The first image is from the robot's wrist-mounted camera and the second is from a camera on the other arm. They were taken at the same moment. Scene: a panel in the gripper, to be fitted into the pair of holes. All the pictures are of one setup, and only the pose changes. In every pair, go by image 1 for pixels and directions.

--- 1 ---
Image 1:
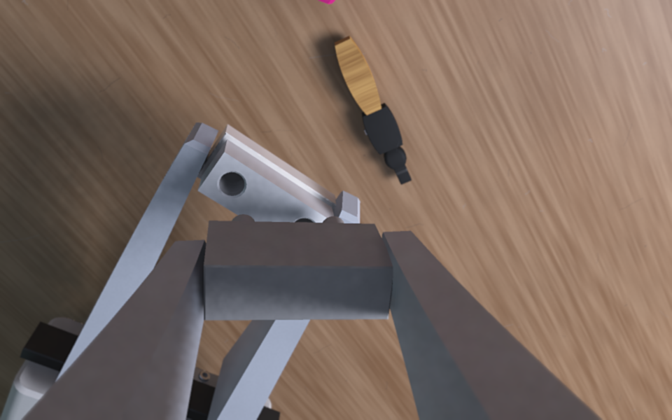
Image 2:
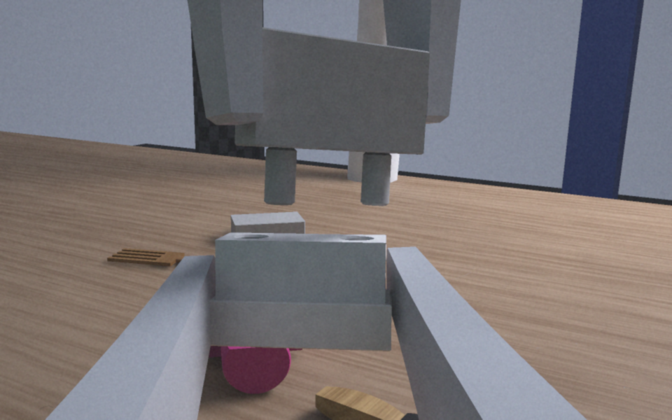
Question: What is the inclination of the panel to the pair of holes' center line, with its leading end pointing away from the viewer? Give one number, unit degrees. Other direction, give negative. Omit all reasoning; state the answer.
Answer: -2
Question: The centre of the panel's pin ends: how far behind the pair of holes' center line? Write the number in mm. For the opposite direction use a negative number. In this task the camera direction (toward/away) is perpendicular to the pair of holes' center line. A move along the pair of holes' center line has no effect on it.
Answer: 2.8
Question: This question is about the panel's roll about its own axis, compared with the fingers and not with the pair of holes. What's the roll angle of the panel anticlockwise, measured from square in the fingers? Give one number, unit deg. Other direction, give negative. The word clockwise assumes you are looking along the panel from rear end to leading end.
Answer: -6
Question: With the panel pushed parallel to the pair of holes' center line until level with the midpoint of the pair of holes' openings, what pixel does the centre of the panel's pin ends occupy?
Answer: (287, 215)

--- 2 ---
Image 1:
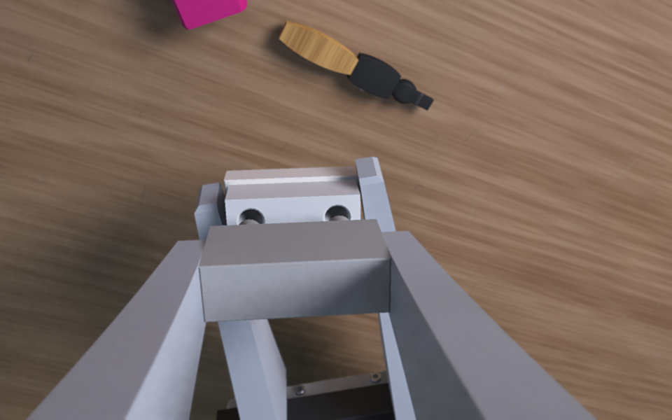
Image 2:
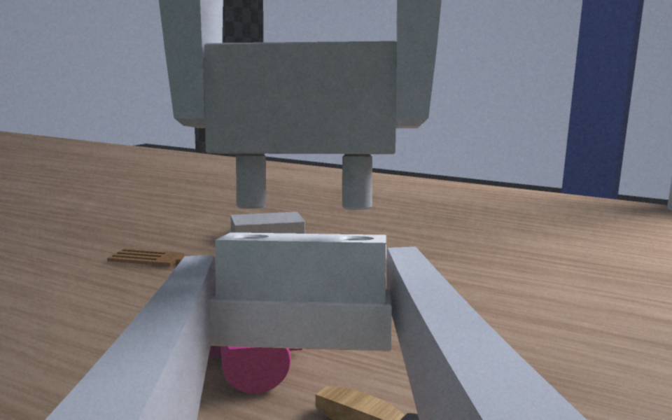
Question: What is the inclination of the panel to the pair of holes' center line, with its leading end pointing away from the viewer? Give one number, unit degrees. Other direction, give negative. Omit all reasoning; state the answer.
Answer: 0
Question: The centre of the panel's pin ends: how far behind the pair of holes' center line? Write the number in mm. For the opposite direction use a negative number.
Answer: 0.0
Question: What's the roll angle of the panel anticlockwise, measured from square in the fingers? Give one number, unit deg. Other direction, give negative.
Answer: 0
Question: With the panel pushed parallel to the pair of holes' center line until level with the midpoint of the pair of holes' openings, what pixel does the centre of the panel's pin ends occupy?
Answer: (294, 219)

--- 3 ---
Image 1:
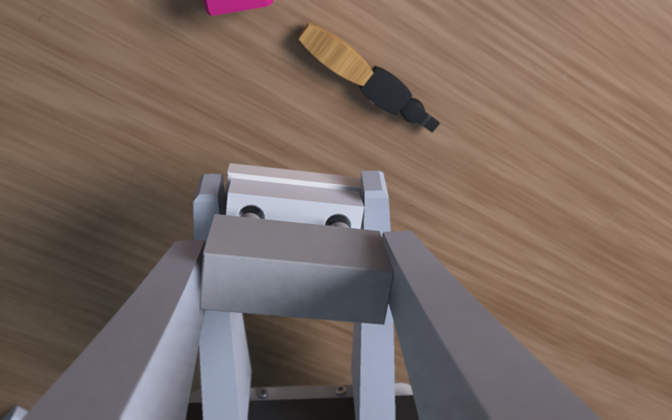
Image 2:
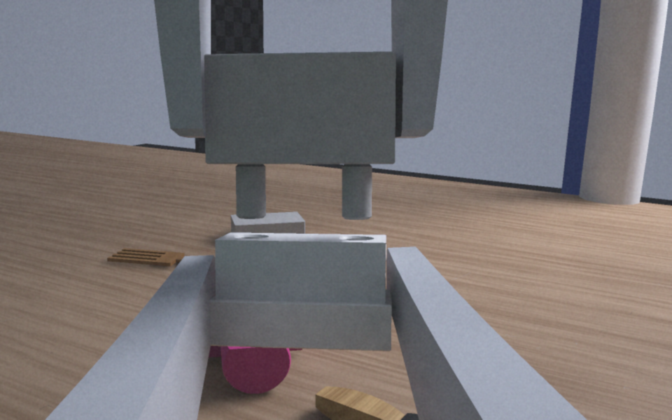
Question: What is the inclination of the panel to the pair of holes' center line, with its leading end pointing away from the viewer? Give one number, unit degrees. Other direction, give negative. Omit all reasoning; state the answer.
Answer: 0
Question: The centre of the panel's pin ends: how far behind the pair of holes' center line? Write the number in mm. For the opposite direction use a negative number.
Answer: 0.1
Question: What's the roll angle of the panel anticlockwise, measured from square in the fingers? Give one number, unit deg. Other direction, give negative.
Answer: -9
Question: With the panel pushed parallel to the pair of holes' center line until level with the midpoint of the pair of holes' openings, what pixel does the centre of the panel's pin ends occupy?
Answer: (294, 222)

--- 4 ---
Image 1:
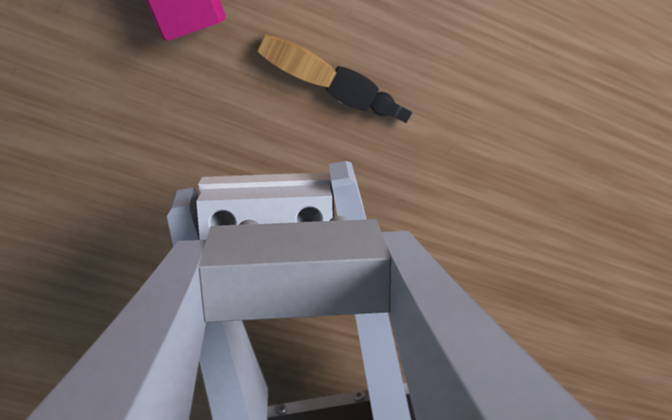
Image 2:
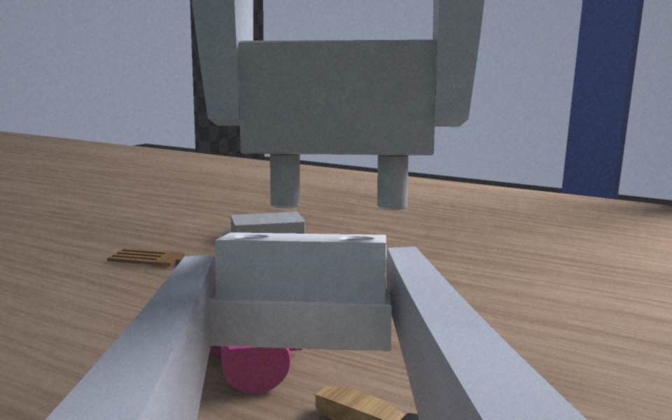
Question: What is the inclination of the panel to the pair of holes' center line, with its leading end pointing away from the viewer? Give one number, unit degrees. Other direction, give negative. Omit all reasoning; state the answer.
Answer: -4
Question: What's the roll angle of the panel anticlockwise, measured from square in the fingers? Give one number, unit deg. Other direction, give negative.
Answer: 0
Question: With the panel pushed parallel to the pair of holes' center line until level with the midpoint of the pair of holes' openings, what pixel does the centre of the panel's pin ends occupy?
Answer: (294, 220)
